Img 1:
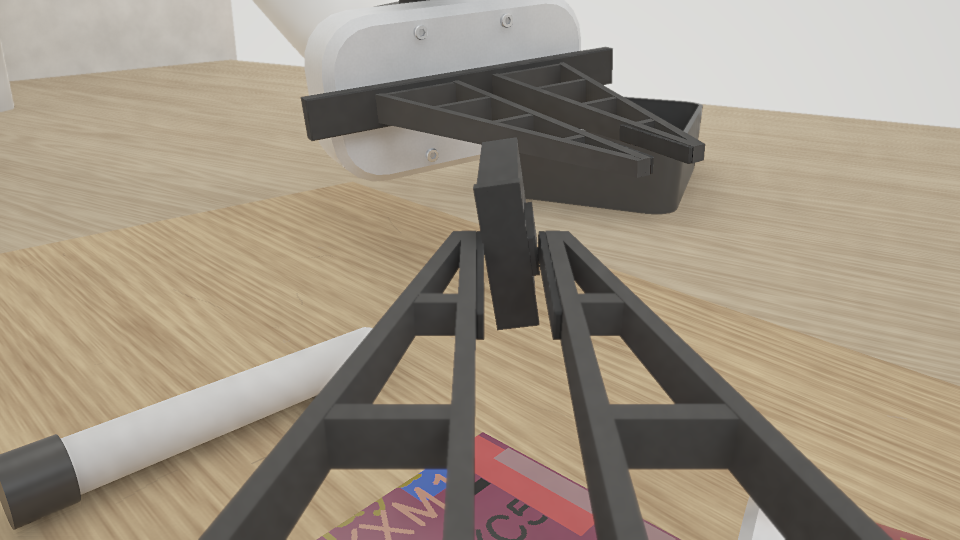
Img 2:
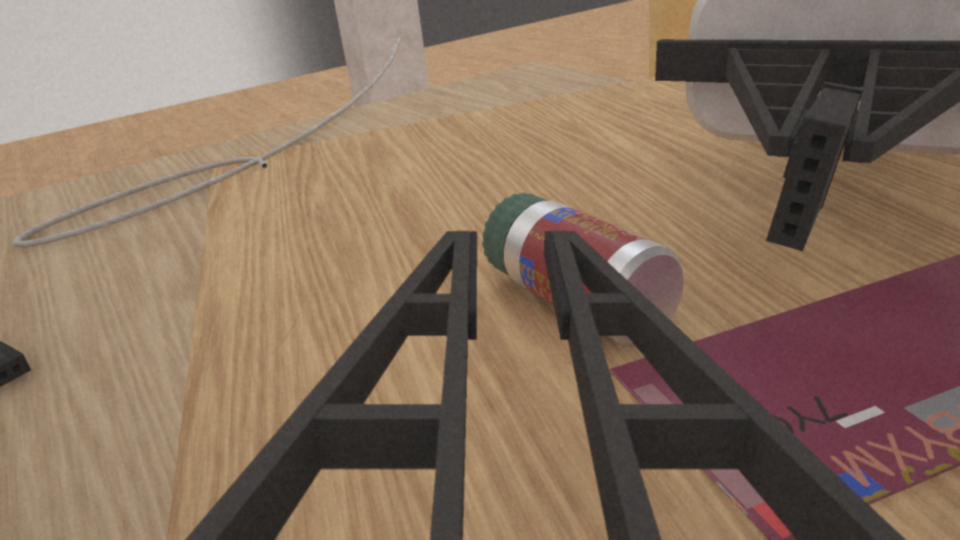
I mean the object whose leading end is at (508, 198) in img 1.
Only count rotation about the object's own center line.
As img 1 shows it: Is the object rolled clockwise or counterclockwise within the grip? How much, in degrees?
counterclockwise, 9 degrees

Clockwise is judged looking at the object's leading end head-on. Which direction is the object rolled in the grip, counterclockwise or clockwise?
clockwise

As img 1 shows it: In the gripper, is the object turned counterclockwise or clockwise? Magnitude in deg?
counterclockwise, 9 degrees
